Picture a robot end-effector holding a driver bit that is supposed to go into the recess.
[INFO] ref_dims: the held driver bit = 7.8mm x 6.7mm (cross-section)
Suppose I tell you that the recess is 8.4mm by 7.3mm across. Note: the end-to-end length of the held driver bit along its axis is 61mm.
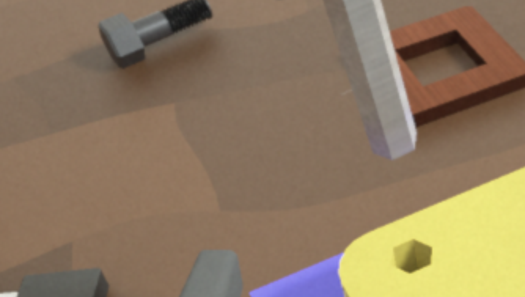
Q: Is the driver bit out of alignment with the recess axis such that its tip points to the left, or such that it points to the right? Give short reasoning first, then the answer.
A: Tip at (395, 144)
20 mm back along its center line: (366, 46)
If it were straight, that would be at (379, 41)
The difference has a component of 14.3 px to the left
At about 6.97 px/mm, that's 14.3 / 6.97 = 2.1 mm
Its top leans asin(2.1 / 20) = 6° that way, so its tip points to the right
Answer: right

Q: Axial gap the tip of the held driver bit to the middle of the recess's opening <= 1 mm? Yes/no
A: no
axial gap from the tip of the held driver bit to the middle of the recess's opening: 26.9 mm
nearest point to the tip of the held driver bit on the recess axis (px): (394, 144)
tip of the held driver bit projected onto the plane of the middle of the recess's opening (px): (412, 256)
